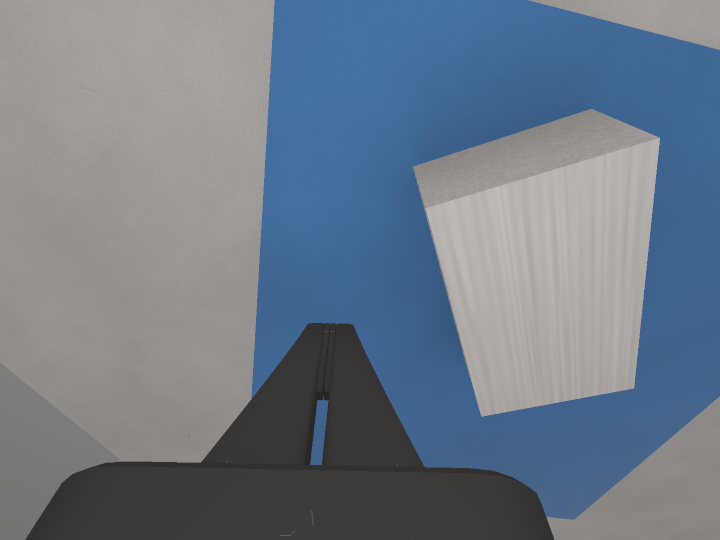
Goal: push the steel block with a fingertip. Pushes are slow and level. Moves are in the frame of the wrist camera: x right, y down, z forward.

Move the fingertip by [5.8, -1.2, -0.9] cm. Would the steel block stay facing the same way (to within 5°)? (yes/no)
yes

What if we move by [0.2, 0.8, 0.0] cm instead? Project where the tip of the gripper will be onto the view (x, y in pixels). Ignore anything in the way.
[335, 349]

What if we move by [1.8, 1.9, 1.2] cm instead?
[378, 372]
